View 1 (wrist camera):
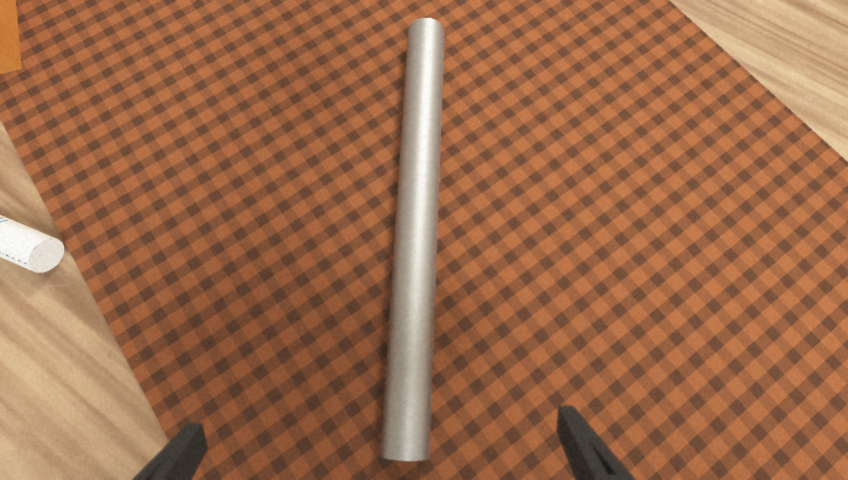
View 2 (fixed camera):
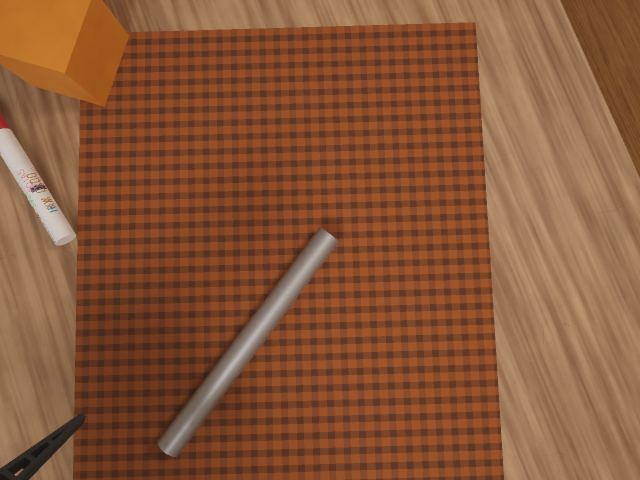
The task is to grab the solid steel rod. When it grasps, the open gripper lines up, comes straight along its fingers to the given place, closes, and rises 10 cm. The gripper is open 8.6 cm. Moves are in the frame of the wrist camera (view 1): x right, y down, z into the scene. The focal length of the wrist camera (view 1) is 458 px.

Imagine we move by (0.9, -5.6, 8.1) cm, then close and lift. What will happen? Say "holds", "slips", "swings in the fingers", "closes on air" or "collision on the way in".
slips
